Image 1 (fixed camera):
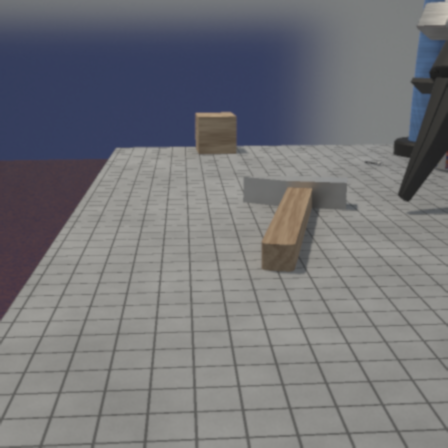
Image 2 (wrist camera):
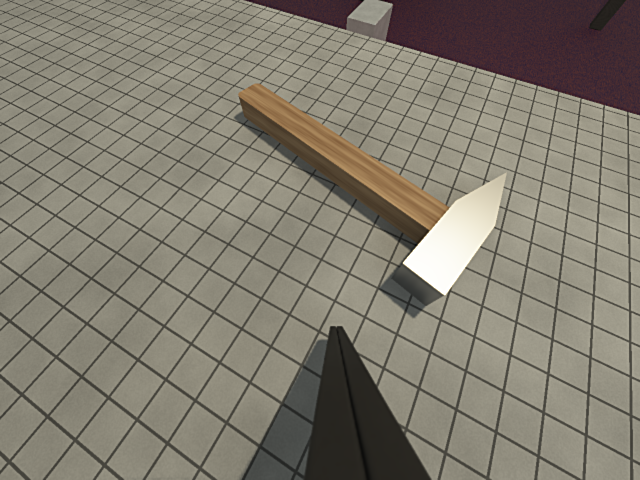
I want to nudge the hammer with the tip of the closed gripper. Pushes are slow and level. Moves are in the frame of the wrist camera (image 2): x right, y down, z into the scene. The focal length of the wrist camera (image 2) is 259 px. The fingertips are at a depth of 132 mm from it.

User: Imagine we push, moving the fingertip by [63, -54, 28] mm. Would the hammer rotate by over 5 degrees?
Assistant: No
